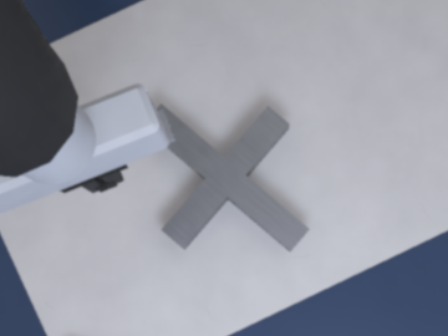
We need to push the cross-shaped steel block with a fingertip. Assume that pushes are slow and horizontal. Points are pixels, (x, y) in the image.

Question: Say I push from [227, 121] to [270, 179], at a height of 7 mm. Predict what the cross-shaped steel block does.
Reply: It slides, and turns clockwise by about 35° (seen from above).
